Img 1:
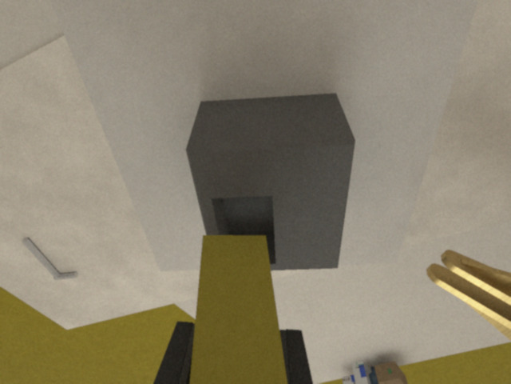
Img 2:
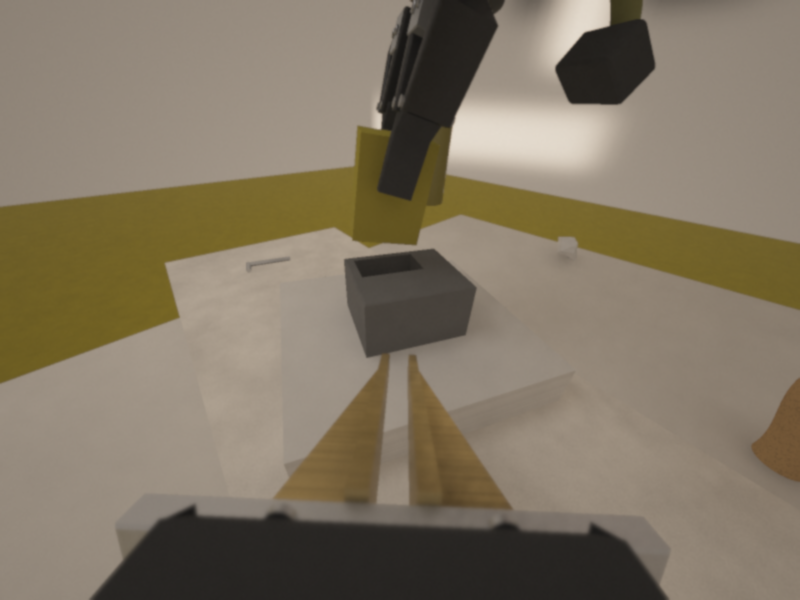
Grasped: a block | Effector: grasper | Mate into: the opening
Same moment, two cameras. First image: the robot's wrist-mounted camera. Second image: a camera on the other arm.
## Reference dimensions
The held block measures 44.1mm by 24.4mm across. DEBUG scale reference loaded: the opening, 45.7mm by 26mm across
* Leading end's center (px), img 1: (232, 275)
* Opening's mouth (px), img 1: (246, 234)
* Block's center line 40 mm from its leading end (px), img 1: (234, 367)
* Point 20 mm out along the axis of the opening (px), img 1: (244, 269)
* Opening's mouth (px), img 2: (388, 264)
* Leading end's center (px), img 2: (382, 235)
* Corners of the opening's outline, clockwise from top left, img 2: (353, 260), (410, 253), (424, 268), (362, 277)
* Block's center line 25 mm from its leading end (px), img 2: (388, 199)
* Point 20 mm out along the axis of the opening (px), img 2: (388, 238)
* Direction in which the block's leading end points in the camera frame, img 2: [-0.17, 0.79, 0.59]
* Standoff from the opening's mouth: 0.0207 m
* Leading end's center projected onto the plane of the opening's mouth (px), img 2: (382, 261)
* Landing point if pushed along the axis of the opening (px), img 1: (235, 238)

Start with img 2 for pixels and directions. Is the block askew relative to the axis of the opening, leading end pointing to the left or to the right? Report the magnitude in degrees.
Left, 8°

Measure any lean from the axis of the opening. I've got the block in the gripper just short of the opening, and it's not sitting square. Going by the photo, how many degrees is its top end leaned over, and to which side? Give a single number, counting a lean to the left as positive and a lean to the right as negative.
-8°

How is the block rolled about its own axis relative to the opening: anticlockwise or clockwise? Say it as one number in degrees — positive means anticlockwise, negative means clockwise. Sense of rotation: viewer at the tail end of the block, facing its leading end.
-8

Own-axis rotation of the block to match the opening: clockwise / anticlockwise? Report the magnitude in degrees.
Anticlockwise, 8°

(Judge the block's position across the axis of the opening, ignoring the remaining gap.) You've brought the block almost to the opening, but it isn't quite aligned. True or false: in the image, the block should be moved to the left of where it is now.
False

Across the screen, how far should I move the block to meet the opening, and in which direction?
4.3 mm to the right

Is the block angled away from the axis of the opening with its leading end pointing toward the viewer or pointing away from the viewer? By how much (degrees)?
Away, 3°

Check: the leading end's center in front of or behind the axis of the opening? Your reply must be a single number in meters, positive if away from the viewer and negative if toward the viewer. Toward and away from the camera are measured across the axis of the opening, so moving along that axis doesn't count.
+0.0043

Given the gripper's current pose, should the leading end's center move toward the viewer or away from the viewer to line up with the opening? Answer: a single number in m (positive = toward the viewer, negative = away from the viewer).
+0.0043

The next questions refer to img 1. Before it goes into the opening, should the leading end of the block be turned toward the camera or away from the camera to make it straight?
toward

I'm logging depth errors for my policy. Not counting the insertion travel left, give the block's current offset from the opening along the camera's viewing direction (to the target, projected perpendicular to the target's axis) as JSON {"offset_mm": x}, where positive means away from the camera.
{"offset_mm": 3.5}
